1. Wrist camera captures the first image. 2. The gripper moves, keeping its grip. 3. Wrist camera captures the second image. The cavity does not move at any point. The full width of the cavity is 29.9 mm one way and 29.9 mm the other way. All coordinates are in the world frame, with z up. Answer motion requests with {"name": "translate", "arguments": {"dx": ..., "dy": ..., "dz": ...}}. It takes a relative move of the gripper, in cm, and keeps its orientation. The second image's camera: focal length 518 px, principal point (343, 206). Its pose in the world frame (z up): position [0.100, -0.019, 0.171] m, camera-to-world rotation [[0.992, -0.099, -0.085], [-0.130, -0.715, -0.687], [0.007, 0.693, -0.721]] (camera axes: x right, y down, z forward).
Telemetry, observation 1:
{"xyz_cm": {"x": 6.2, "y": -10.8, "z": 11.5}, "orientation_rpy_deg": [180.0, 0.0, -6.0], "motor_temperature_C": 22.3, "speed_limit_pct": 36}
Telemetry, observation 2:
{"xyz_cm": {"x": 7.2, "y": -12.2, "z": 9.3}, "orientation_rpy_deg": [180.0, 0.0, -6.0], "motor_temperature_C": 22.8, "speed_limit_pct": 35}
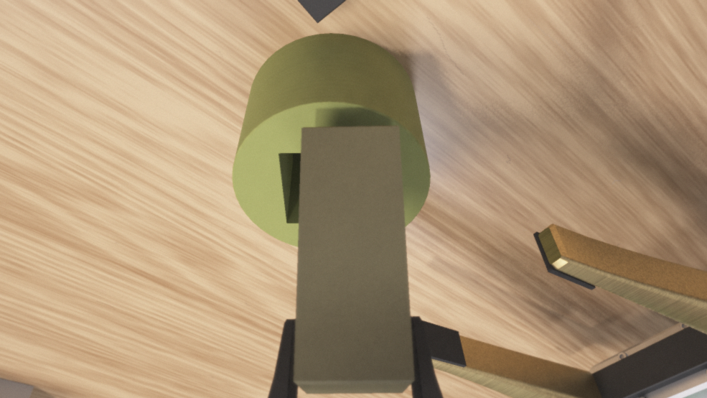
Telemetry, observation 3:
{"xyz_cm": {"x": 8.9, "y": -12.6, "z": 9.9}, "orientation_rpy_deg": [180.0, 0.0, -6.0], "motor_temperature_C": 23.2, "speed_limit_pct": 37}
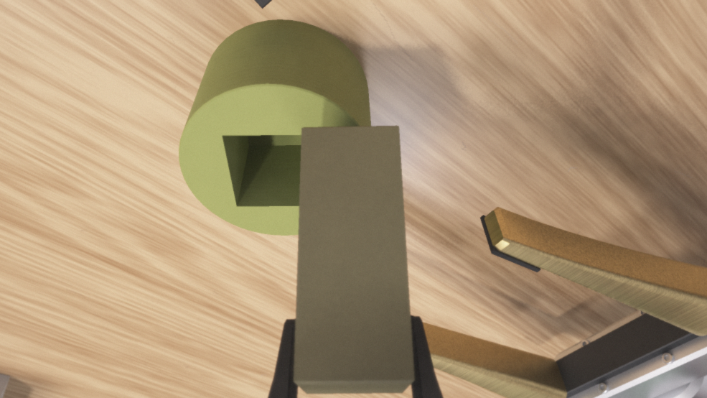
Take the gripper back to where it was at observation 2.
{"name": "translate", "arguments": {"dx": -1.7, "dy": 0.4, "dz": -0.6}}
